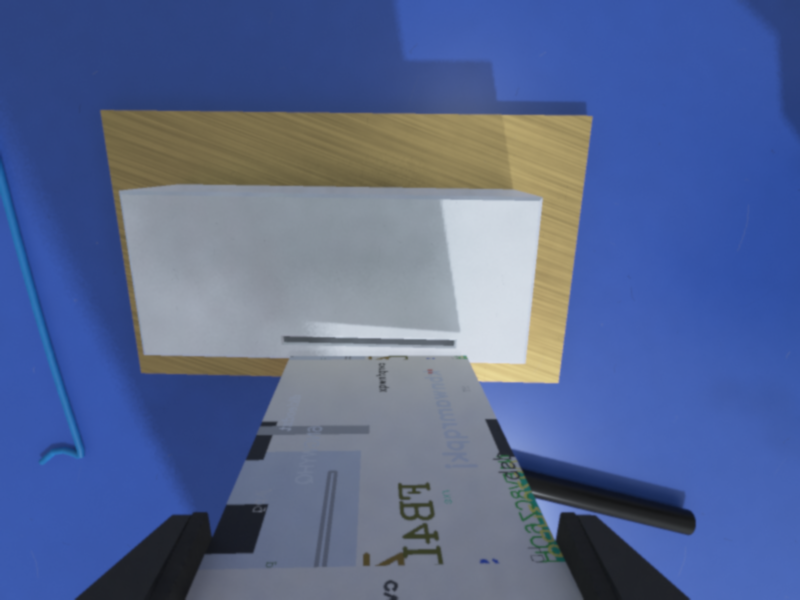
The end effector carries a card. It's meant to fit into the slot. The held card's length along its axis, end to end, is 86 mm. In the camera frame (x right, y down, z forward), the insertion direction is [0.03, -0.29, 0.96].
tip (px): [379, 356]
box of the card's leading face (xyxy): [294, 355, 461, 358]
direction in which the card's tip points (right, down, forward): [-0.04, -0.29, 0.96]
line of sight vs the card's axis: 23°
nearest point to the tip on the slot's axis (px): [366, 351]
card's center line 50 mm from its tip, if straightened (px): [366, 454]
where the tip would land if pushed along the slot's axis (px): [380, 347]
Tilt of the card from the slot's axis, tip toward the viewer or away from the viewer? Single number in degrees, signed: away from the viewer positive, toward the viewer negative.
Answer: 1
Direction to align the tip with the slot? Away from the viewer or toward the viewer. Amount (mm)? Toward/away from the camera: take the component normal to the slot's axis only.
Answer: toward, 1 mm
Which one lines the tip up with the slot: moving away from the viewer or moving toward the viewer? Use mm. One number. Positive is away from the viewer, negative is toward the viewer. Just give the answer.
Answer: -1
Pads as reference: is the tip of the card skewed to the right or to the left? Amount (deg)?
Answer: left, 2°
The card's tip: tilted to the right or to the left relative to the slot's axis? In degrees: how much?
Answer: left, 3°
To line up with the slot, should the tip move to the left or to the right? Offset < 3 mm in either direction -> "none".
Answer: left
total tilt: 4°
